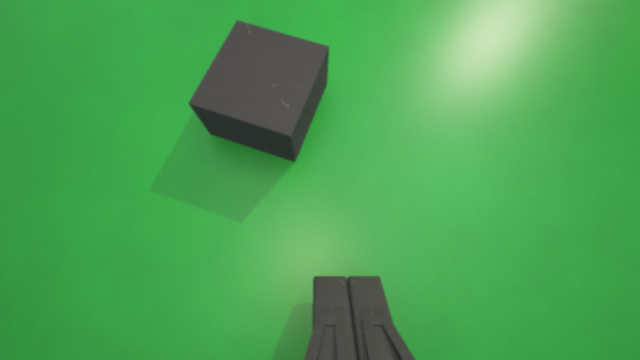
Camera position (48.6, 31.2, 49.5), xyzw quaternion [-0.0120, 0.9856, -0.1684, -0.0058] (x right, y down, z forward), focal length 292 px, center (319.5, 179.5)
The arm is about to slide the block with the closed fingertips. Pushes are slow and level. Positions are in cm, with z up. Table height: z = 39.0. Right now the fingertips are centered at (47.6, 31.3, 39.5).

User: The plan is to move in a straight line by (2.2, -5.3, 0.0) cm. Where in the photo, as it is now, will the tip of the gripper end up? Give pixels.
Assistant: (286, 135)

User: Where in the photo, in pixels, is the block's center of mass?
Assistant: (266, 92)

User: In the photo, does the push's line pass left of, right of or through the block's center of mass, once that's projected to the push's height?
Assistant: Through it

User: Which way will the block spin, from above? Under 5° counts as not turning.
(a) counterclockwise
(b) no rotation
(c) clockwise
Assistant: b
